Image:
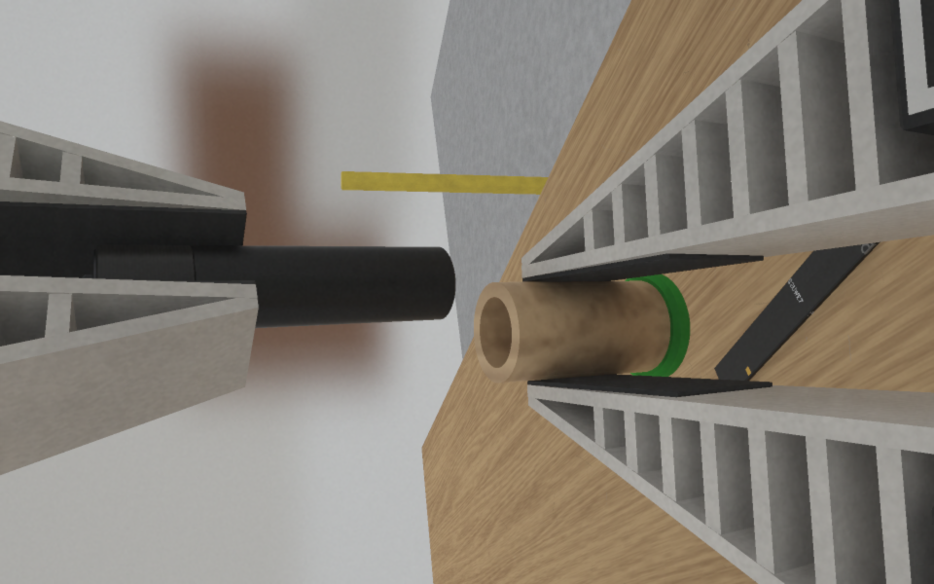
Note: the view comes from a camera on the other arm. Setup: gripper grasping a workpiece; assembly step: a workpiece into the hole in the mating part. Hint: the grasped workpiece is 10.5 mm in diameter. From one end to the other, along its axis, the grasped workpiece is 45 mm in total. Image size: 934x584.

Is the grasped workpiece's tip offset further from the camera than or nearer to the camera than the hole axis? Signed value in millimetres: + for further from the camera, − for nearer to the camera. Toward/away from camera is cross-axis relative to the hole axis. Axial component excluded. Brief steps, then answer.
Tip at (441, 283), hole at (495, 332)
Gap along the axis ≈ 10.1 mm
Pushed straight in, it lands at (503, 282)
Its miss has a component of 9.8 px nearer to the camera
Scale that way ≈ 3.01 px/mm
Offset = 9.8 / 3.01 = 3.3 mm
So: -3.3

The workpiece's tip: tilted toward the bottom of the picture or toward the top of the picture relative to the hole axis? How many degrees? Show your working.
Tip at (441, 283)
20 mm back along its center line: (303, 286)
If it were straight, that would be at (301, 284)
The difference has a component of 1.9 px toward the bottom of the picture
At about 7.58 px/mm, that's 1.9 / 7.58 = 0.3 mm
Its rear end leans asin(0.3 / 20) = 1° that way, so its tip points toward the top of the picture
So: up, 1°
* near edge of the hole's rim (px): (511, 333)
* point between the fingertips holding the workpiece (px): (244, 290)
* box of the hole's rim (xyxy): [479, 297, 511, 367]
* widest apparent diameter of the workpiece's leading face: 70 px
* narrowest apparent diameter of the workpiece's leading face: 29 px
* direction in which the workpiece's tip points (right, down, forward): [0.89, -0.02, 0.45]
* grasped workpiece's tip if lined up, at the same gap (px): (434, 335)
